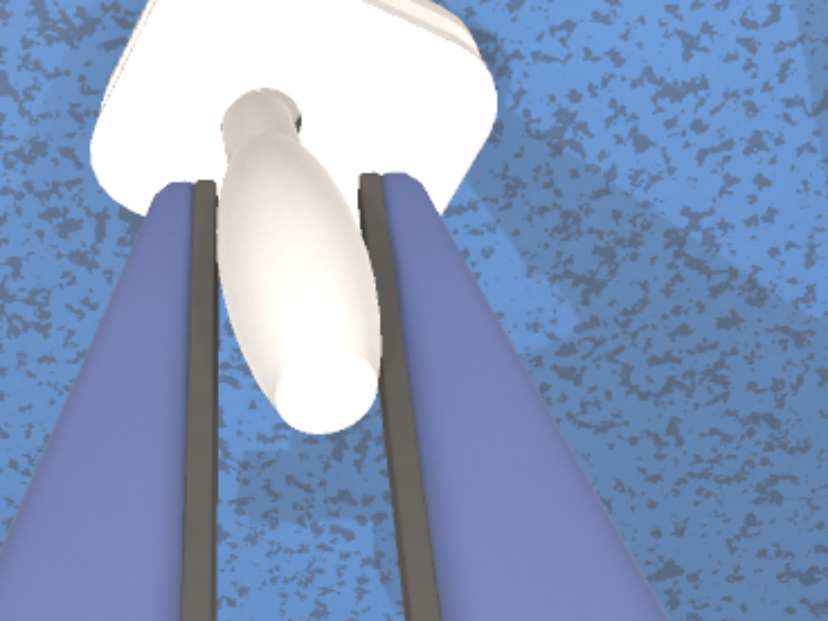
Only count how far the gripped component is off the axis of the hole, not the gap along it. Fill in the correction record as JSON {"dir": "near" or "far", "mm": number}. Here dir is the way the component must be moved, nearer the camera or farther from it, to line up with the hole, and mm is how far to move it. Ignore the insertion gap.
{"dir": "far", "mm": 1.0}

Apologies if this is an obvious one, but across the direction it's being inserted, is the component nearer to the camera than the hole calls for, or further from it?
nearer

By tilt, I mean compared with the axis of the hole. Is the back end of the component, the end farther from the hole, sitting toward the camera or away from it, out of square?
Away from it

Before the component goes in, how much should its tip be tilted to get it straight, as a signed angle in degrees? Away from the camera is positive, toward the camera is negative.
+3°

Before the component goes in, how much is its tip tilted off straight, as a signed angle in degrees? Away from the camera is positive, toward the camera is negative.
-3°

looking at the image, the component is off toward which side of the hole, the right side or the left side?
the left side

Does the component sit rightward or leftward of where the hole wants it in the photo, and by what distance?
Leftward, 0.8 mm

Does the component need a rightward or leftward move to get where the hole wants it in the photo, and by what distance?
Rightward, 0.8 mm

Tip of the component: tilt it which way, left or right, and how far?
8° to the right

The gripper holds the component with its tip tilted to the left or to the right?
The tip is tilted to the left.
